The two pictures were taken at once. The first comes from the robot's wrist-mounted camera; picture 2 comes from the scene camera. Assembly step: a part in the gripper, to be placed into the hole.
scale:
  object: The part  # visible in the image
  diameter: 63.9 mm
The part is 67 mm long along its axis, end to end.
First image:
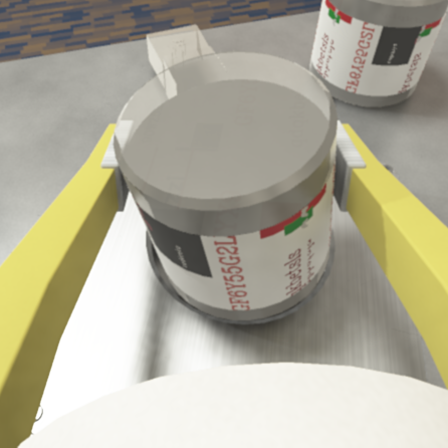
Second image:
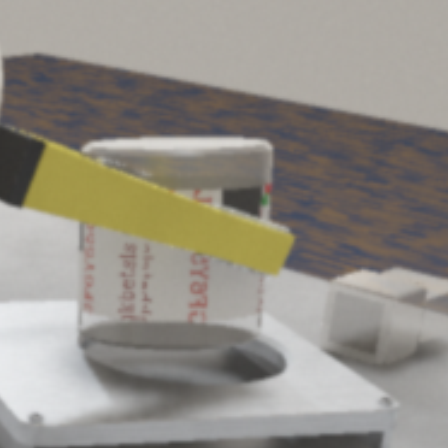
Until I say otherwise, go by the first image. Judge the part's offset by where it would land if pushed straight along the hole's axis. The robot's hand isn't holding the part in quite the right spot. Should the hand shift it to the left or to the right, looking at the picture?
It should shift it to the left.
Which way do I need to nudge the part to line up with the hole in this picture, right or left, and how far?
Left, 2 mm
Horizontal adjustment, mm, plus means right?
-2 mm
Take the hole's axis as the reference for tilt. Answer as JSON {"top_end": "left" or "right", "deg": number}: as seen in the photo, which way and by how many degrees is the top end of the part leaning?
{"top_end": "left", "deg": 9}
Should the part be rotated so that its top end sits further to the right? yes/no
yes
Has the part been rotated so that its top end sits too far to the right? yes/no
no
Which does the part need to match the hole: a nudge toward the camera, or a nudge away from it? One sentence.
It needs a nudge away from the camera.
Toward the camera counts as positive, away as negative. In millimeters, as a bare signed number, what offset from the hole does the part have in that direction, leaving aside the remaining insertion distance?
8
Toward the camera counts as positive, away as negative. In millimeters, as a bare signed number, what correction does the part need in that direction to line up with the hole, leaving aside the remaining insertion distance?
-8
